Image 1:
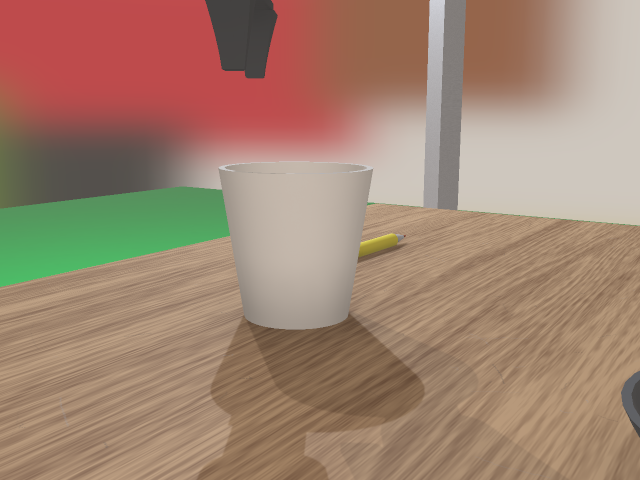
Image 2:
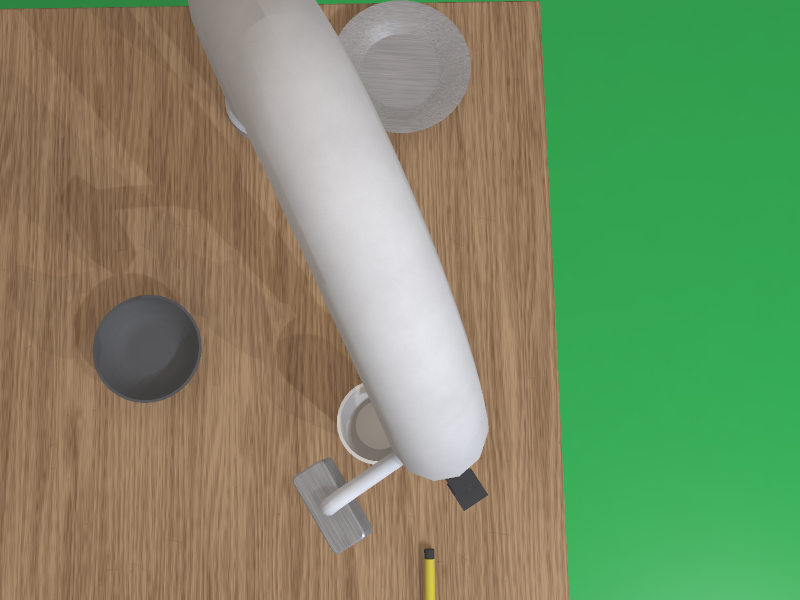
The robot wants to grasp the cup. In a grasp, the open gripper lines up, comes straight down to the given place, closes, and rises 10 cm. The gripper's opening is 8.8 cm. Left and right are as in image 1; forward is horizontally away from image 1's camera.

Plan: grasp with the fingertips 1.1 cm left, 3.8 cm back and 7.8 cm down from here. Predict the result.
It slips out as the fingers close.
